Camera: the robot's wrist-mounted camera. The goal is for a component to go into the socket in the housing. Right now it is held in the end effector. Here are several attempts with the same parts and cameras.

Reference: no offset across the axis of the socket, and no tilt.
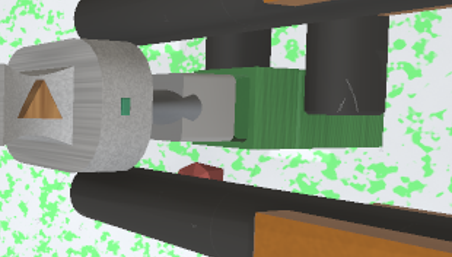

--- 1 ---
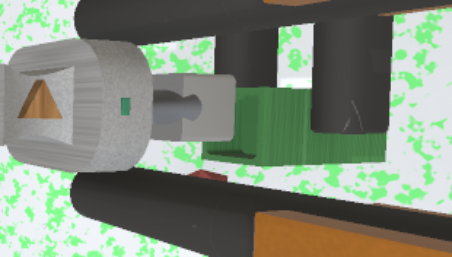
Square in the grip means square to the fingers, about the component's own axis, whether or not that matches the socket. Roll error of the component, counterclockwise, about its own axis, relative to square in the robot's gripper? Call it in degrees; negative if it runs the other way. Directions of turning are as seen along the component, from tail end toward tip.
0
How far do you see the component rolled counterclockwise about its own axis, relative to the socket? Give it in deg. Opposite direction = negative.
0
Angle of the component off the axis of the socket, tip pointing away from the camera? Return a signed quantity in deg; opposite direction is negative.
0

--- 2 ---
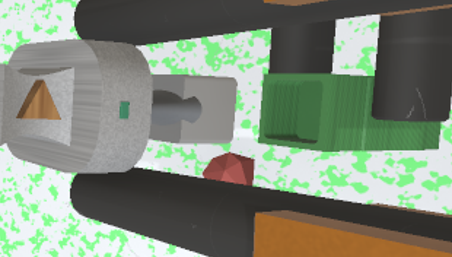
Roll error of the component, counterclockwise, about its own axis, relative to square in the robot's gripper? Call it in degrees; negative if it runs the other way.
-3
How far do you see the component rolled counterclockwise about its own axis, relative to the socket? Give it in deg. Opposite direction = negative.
0
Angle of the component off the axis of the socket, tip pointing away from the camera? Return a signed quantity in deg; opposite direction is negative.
0

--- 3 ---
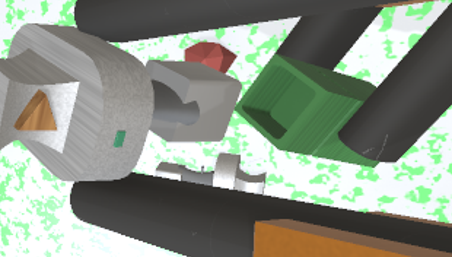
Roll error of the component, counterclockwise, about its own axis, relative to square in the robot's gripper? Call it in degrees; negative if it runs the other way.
-22
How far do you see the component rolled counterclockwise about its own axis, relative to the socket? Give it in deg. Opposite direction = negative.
+13
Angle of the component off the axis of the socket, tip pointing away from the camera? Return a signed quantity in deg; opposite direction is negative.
-3

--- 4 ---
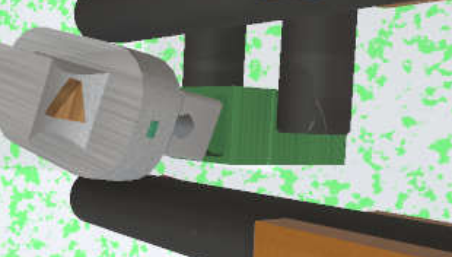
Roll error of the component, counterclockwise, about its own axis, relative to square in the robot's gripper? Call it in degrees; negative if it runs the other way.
-15
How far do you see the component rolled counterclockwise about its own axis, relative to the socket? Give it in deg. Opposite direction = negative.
-14
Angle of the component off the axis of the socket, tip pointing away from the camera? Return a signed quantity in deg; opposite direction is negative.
+10

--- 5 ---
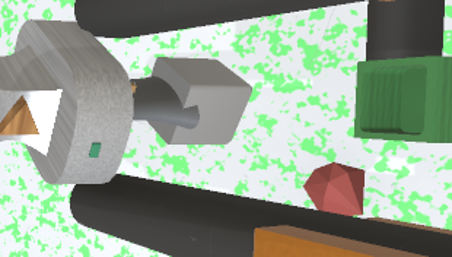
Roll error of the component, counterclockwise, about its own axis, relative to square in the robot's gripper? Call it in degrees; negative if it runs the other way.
-29
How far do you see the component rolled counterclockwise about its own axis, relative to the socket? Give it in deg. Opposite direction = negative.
-29
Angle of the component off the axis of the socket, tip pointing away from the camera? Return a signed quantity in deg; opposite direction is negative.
0

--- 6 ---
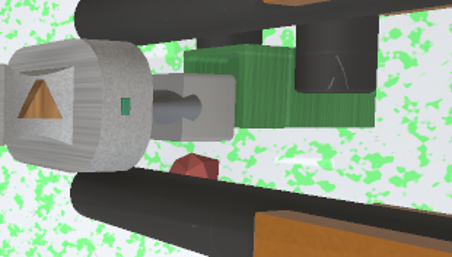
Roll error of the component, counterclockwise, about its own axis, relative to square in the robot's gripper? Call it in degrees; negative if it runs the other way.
0
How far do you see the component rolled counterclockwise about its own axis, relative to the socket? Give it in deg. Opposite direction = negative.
0
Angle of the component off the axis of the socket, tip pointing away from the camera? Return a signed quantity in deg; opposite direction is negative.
0

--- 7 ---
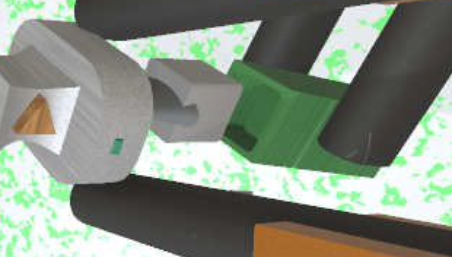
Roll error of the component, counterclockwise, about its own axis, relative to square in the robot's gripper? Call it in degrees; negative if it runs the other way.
-27
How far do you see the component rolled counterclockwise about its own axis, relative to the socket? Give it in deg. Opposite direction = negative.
-1
